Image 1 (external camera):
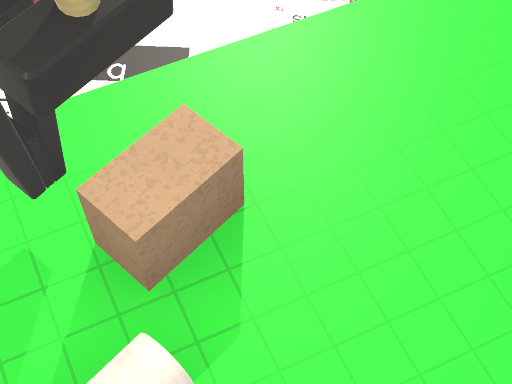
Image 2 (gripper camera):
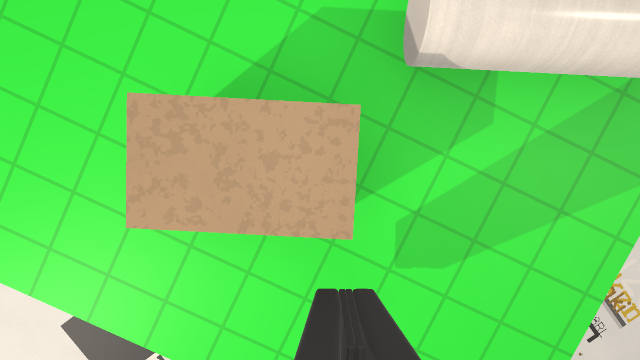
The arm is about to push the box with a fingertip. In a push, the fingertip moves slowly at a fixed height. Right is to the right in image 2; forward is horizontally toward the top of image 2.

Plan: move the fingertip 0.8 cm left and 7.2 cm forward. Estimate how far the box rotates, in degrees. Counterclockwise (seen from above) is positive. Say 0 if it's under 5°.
50
